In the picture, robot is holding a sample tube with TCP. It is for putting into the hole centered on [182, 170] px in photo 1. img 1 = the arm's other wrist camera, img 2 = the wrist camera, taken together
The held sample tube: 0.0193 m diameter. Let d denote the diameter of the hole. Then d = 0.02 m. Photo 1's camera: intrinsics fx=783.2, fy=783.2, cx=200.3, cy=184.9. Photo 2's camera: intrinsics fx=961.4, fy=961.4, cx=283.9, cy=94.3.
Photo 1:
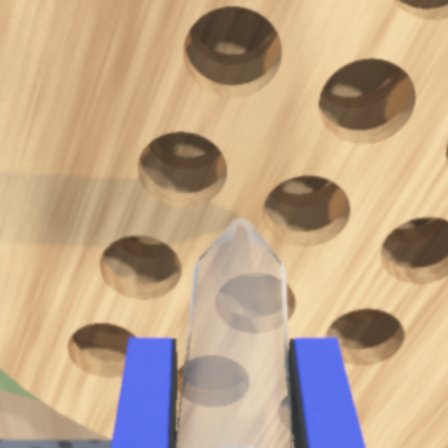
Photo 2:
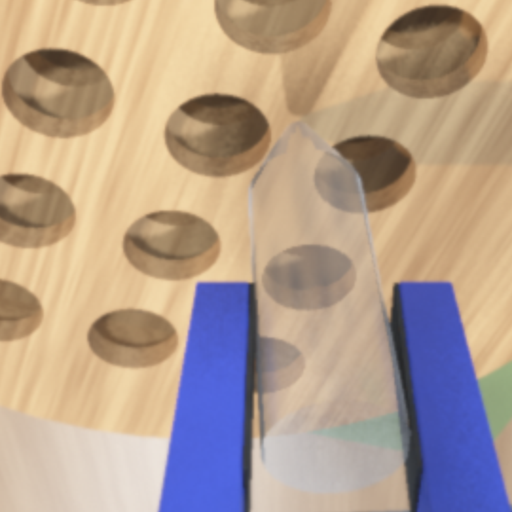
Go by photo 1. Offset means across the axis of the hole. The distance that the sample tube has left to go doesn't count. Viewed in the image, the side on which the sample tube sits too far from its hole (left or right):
Right

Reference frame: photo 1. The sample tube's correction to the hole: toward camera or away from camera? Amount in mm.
Toward camera, 12.7 mm.

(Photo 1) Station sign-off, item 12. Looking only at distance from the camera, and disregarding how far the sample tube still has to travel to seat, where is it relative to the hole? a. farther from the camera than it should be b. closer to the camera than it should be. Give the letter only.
a

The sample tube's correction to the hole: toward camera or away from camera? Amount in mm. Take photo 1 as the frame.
Toward camera, 12.7 mm.
